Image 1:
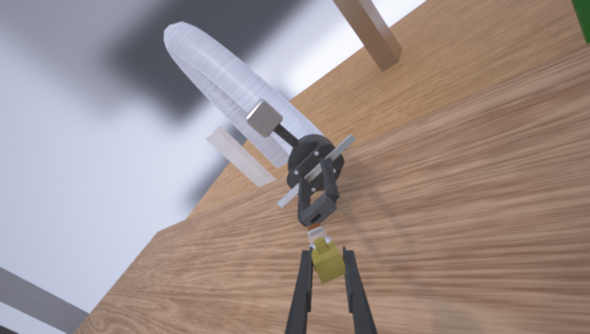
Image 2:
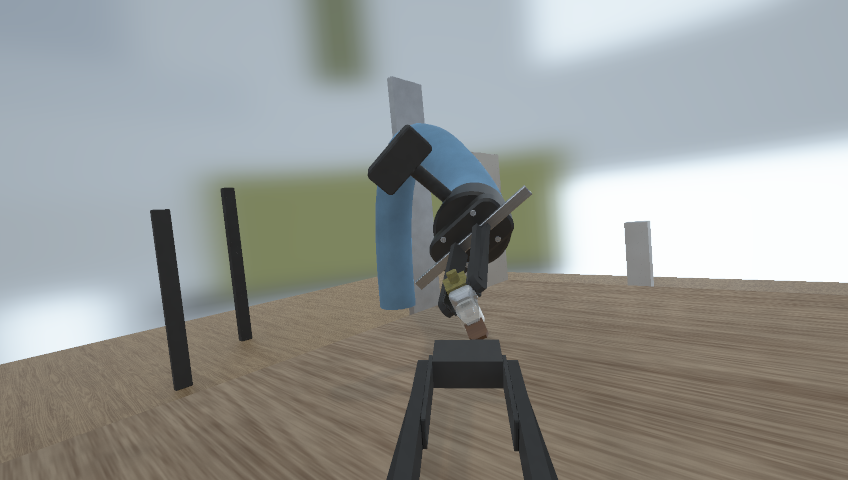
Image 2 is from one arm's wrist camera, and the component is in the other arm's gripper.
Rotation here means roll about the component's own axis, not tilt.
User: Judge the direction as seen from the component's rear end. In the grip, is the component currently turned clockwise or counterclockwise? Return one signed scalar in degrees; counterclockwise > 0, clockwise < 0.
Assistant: 21
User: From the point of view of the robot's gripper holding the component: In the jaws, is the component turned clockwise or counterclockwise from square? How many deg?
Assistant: 21° counterclockwise
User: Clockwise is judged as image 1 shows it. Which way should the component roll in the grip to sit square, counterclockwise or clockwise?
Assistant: Clockwise
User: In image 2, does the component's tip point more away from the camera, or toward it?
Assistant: Toward
